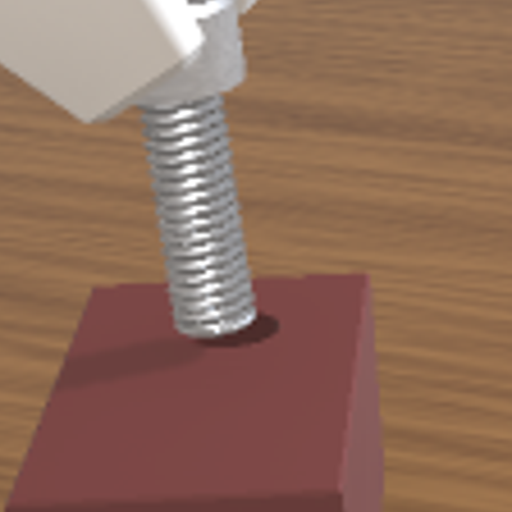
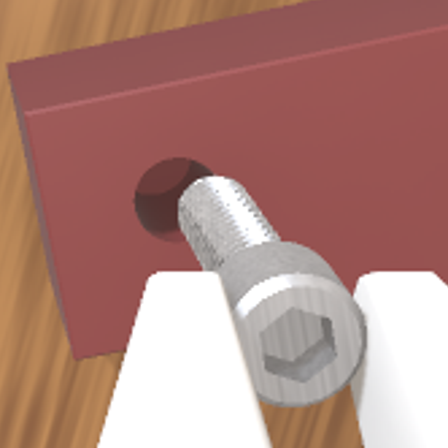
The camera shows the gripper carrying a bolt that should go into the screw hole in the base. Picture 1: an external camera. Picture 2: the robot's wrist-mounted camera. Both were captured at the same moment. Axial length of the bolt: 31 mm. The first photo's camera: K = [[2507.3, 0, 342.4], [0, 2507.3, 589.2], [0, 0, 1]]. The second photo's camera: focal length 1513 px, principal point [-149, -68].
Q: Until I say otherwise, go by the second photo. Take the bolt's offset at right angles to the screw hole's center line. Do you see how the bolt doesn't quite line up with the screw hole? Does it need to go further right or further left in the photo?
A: It needs to go further left.
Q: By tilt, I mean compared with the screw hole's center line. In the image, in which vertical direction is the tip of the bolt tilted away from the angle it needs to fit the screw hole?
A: Up
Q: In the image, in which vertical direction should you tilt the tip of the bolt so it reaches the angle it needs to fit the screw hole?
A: Down
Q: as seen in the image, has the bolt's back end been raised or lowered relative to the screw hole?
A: it's been lowered.
